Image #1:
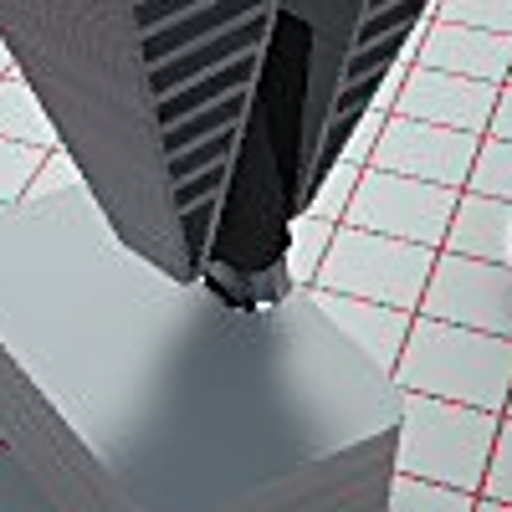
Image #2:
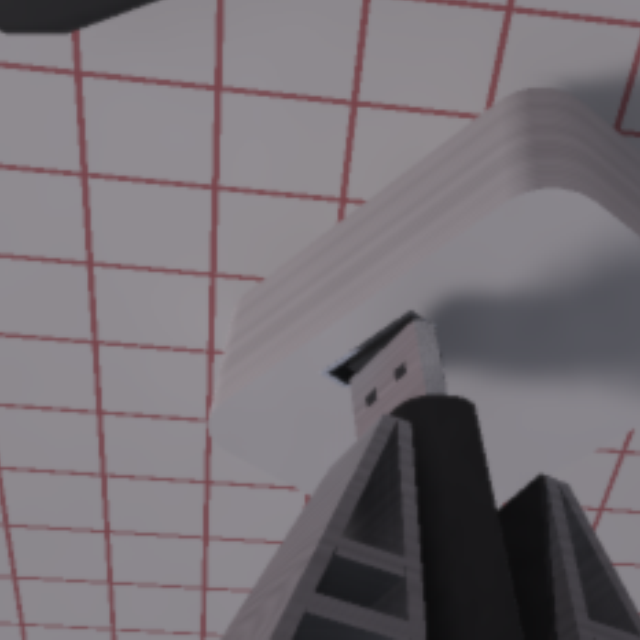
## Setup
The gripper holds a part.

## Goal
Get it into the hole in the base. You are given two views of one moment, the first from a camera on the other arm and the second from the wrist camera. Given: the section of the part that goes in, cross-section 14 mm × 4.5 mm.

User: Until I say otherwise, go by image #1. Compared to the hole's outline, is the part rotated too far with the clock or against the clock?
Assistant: against
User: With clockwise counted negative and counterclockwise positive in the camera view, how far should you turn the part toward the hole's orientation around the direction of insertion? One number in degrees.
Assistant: -12°
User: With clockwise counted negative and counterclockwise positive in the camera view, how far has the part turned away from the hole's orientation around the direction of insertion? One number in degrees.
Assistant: +12°
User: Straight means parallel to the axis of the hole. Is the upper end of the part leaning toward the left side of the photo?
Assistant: Yes
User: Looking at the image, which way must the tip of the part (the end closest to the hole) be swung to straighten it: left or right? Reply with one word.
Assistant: left
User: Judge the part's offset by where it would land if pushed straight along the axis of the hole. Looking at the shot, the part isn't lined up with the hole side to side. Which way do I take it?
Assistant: Left
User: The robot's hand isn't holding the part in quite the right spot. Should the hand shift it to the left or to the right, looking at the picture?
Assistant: It should shift it to the left.
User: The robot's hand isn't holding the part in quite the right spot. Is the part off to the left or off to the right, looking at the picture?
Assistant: It's off to the right.
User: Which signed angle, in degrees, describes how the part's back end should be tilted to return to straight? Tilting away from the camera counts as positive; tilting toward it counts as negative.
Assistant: +10°
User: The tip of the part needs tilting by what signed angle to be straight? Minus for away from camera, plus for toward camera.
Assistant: +10°
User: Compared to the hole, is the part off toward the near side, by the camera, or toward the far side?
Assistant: Toward the near side, 2.1 mm.
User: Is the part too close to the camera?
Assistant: Yes.
